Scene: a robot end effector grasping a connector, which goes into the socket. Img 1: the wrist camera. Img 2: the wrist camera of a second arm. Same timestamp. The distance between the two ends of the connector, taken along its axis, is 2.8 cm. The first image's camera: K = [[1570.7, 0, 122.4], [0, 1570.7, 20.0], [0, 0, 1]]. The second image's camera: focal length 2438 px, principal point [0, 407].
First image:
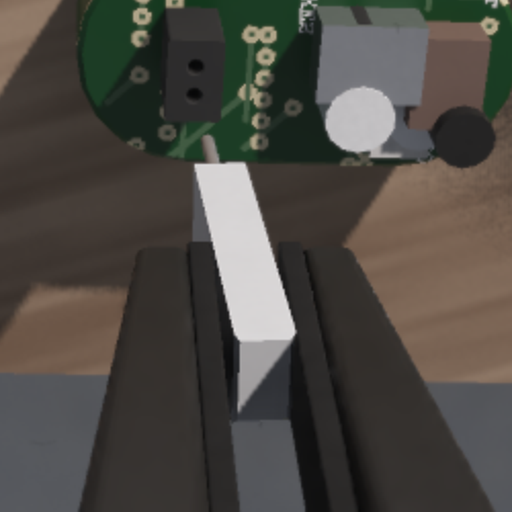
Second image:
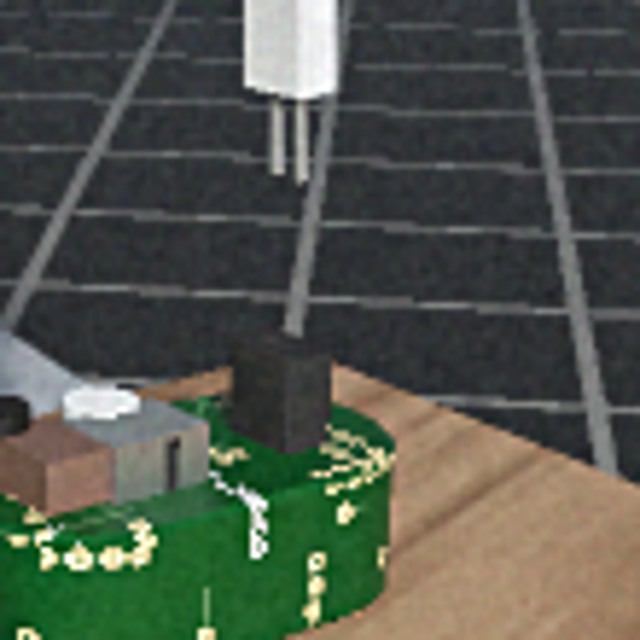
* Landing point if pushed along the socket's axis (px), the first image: [194, 82]
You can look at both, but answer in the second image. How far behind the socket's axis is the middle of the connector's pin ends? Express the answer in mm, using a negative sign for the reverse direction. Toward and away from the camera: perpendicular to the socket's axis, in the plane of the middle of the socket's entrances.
0.1
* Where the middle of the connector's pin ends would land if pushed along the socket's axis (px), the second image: [281, 344]
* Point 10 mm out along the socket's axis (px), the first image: [203, 133]
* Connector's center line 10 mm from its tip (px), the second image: [288, 49]
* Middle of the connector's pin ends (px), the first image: [206, 156]
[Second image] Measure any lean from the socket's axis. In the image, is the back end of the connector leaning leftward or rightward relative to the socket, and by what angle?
Leftward, 2.7°
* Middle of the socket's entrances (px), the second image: [282, 345]
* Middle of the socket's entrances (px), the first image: [194, 81]
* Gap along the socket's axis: 13.7 mm
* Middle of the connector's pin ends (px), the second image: [289, 177]
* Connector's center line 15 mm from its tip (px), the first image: [233, 262]
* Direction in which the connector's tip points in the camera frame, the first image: [-0.07, -0.38, 0.92]
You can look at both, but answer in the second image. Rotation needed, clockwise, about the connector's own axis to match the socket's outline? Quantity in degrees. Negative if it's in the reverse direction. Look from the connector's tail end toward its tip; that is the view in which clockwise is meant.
2.2
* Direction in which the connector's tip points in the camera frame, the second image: [0.05, 0.93, 0.36]
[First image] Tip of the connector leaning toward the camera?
Yes
